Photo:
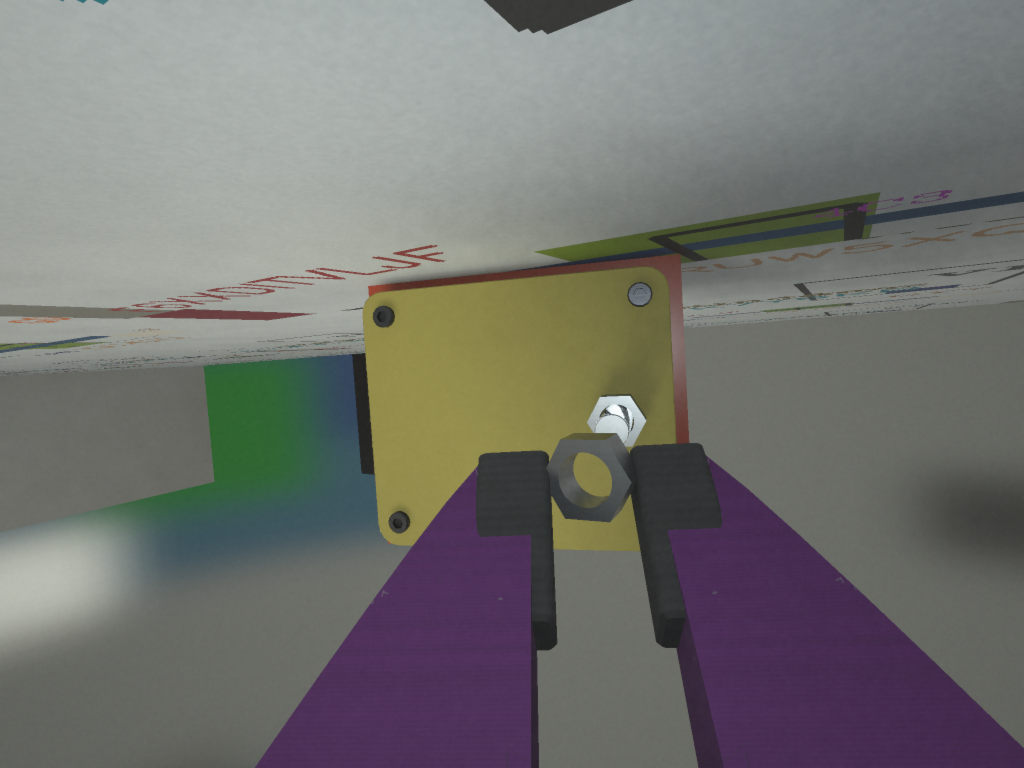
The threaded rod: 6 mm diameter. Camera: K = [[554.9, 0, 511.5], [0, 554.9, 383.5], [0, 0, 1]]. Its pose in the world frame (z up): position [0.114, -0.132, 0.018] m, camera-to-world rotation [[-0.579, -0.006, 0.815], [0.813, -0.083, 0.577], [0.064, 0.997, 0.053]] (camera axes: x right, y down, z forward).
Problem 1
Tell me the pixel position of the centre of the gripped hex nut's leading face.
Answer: (598, 470)
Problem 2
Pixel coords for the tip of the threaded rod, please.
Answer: (611, 431)
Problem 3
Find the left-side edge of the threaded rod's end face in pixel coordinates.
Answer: (594, 430)
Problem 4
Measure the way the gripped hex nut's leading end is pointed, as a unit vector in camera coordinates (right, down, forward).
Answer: [0.45, -0.09, 0.89]
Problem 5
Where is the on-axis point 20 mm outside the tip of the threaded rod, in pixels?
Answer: (601, 453)
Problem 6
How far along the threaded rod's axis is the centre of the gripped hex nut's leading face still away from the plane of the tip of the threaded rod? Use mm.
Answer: Hard to tell from nearly end-on: roughly 15 to 26 mm. A look from the side would settle it.
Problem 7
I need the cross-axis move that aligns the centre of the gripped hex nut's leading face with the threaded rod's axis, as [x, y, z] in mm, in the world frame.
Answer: [0.0, 0.0, -1.2]
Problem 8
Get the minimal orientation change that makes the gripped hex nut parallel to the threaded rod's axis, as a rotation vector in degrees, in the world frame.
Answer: [0, 0, -13]
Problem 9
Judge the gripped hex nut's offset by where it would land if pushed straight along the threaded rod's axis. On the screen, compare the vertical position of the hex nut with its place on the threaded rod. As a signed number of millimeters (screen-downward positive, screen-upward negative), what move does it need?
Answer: -1.2 mm
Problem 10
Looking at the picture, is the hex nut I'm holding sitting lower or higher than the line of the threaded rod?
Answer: lower
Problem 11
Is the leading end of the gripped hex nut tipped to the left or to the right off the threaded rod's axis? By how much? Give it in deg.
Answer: Right, 12.6 degrees
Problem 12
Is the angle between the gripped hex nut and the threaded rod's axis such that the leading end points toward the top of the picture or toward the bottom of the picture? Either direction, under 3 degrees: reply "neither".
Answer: neither
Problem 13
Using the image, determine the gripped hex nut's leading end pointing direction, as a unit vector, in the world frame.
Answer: [0.47, 0.88, -0.01]
